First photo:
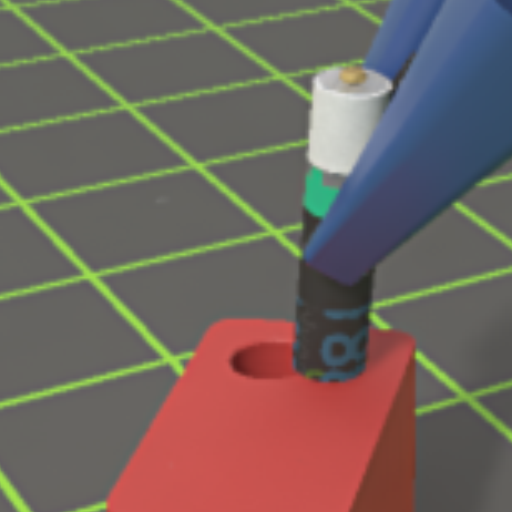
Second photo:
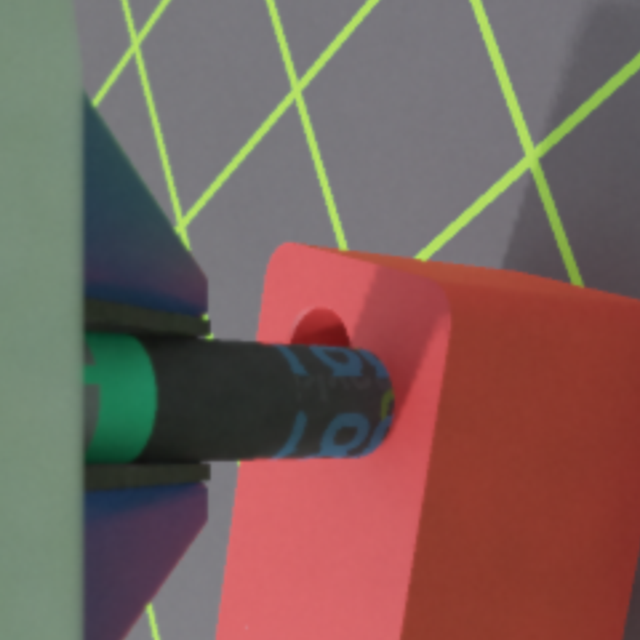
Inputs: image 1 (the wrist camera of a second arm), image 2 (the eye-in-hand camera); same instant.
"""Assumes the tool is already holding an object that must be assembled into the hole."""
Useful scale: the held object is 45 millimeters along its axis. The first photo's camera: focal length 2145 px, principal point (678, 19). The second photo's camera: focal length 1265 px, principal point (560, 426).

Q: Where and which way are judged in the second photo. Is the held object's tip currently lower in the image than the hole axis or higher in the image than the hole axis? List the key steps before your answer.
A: Tip at (359, 403), hole at (315, 364)
Gap along the axis ≈ 0.5 mm
Pushed straight in, it lands at (364, 403)
Its miss has a component of 37.2 px toward the bottom of the picture
Scale that way ≈ 10.19 px/mm
Offset = 37.2 / 10.19 = 3.7 mm
=> Lower
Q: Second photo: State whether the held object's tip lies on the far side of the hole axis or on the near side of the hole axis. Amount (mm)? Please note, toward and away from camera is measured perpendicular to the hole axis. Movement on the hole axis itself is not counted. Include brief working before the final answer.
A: The second photo: tip at (359, 403), hole at (315, 364)
The first photo: tip at (328, 366), hole at (271, 358)
Let g be the gap along the axis, d the offset away from the second photo's camera, and s the offset downward in the second photo
s ≈ 3.6 mm
In the second photo it looks -4.3 mm out along the axis: 0.82 g + 0.57 d - 0.01 s = -4.3
In the first photo it looks 8.0 mm across the axis (right is positive): -1.0 d - 0.06 s = 8.0
Solving: g = 0.5 mm, d = -8.2 mm
=> 8.2 mm to the near side
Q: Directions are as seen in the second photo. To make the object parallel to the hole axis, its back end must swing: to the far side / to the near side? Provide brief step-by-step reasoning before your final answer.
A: If it were straight, the object would be seen about 53° from end-on
It's seen about 49° from end-on
Its back end leans 53 - 49 = 4° to the near side, so its tip points to the far side
=> Far side
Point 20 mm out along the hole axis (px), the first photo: (268, 232)
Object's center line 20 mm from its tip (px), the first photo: (339, 239)
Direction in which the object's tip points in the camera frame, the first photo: [-0.13, 0.94, 0.33]
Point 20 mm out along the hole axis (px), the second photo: (127, 355)
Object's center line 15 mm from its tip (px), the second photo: (227, 400)
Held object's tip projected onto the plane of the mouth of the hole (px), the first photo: (328, 369)
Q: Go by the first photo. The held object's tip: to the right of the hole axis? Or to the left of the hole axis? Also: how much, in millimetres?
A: 8.1 mm right
